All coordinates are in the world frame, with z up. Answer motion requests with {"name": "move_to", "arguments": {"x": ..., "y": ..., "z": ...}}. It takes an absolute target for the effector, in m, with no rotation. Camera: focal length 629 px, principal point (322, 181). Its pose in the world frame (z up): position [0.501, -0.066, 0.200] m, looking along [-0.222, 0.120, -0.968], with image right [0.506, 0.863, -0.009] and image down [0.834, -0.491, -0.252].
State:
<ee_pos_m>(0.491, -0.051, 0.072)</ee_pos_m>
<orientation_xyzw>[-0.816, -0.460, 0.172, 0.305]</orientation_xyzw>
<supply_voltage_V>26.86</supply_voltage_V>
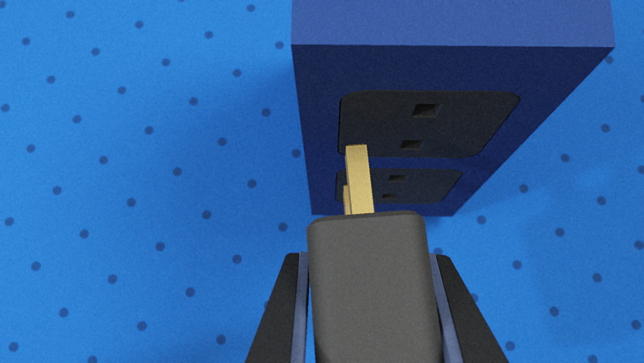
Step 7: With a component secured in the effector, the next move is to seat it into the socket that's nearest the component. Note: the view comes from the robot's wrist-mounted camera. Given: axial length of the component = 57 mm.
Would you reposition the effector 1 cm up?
{"name": "move_to", "arguments": {"x": 0.491, "y": -0.051, "z": 0.082}}
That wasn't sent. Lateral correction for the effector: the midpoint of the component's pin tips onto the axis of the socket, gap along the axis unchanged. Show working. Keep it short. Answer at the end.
Now at (0.491, -0.051, 0.072)
Move by (0.007, 0.012, 0.002)
x: 0.491 + 0.007 = 0.498
y: -0.051 + 0.012 = -0.039
z: 0.072 + 0.002 = 0.074
=> {"name": "move_to", "arguments": {"x": 0.498, "y": -0.039, "z": 0.074}}
